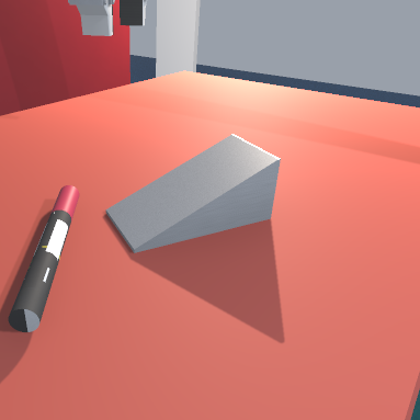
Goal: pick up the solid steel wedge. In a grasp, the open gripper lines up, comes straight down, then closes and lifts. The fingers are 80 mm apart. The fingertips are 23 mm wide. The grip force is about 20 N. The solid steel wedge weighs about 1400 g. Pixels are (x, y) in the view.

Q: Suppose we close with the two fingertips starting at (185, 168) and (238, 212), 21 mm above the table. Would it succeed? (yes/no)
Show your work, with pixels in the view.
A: Way in: clear.
The fingers overlap it by 18 mm from their tips.
Width at the pads: 58 mm
Once gripped, the pads press on it head-on.
Weight: about 1400 g
Center of mass: (207, 192), 1 mm horizontally from the middle of where it's gripped
The pads can hold that.
Answer: yes
